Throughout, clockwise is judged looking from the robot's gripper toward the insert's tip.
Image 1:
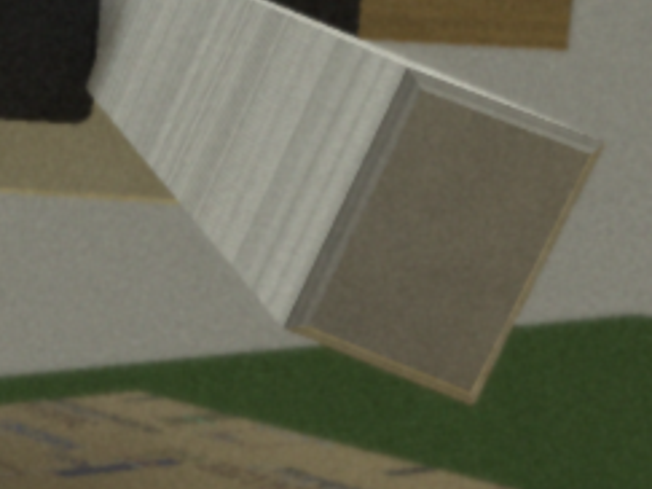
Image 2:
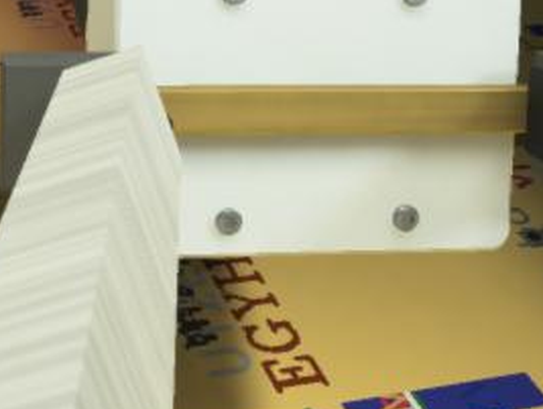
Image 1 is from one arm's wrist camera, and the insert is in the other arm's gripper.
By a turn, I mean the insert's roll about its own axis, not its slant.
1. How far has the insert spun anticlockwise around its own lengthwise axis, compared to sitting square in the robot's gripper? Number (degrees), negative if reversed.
+19
